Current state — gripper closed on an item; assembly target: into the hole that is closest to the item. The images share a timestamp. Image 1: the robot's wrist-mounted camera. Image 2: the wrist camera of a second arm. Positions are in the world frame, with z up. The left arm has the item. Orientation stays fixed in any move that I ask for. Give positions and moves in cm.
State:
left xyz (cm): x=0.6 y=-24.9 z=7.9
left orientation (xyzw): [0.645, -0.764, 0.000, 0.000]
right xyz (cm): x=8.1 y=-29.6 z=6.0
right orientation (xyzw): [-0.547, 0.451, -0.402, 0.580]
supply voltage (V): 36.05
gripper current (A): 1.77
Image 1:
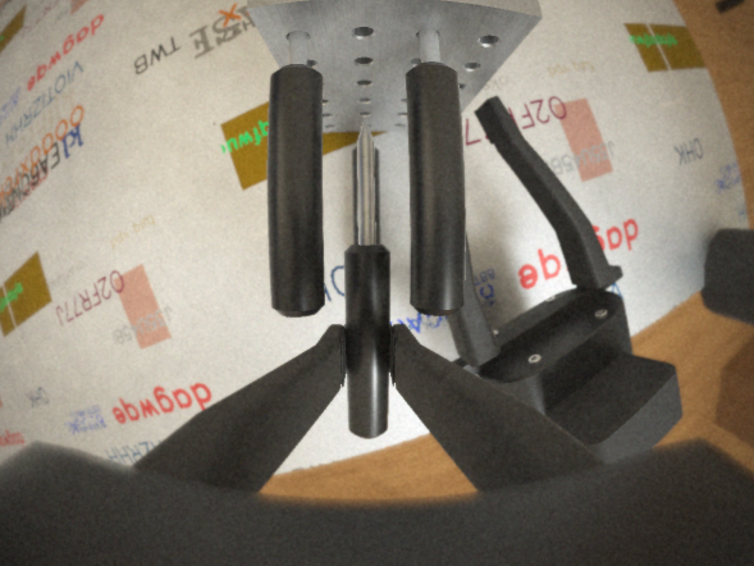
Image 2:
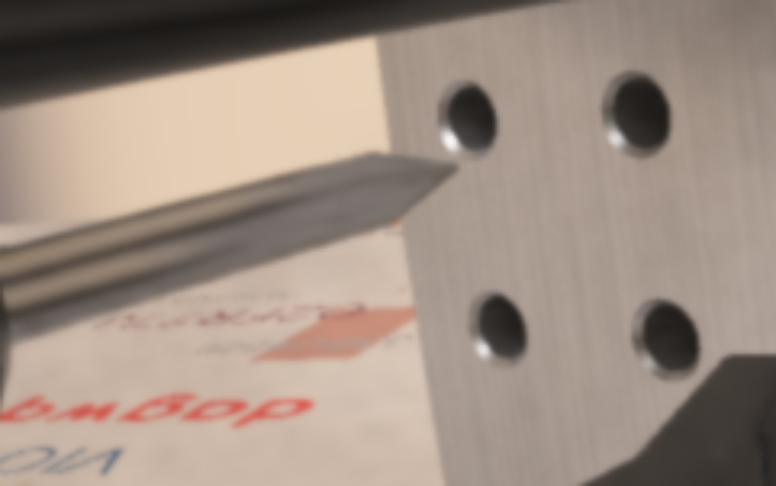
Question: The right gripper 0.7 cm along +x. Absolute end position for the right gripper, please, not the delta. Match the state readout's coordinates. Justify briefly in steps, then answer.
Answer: Now at x=8.1 y=-29.6 z=6.0
Move by x=0.7 y=0.0 z=0.0
x: 8.1 + 0.7 = 8.8
y: -29.6 + 0.0 = -29.6
z: 6.0 + 0.0 = 6.0
Answer: x=8.8 y=-29.6 z=6.0
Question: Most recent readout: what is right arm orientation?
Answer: [-0.547, 0.451, -0.402, 0.580]
